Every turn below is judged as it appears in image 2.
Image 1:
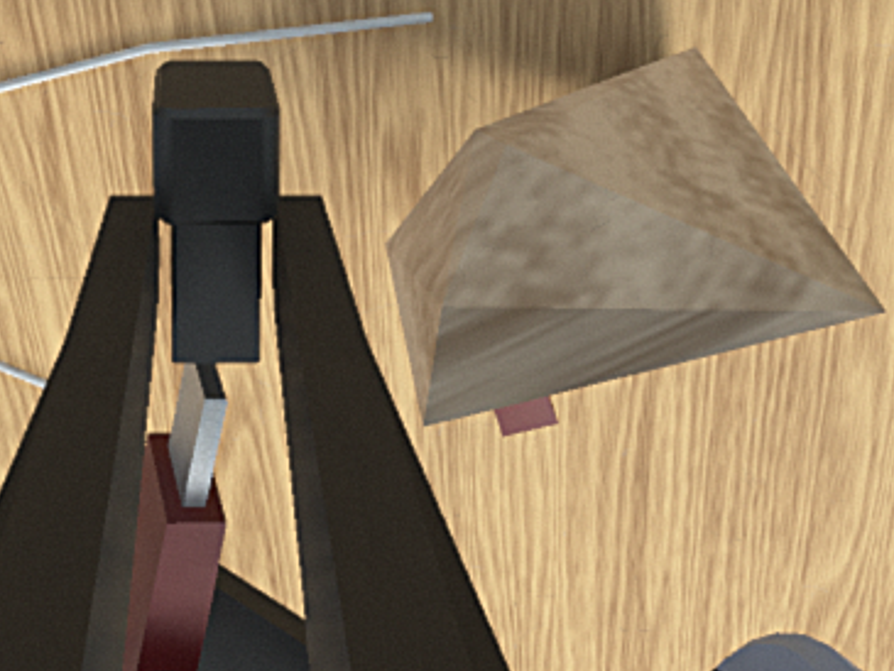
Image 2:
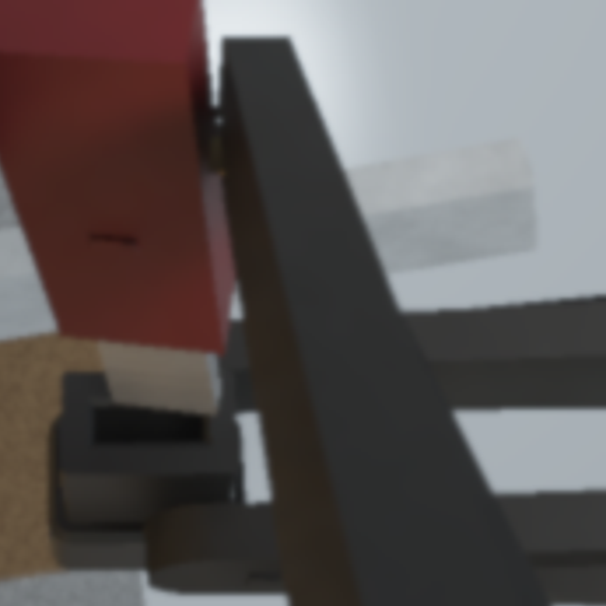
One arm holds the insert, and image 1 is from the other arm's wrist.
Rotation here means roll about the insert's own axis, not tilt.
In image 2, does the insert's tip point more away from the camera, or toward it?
away
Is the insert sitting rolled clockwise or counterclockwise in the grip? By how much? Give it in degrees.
clockwise, 12°
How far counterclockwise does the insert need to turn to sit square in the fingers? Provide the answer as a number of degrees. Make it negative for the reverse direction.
+12
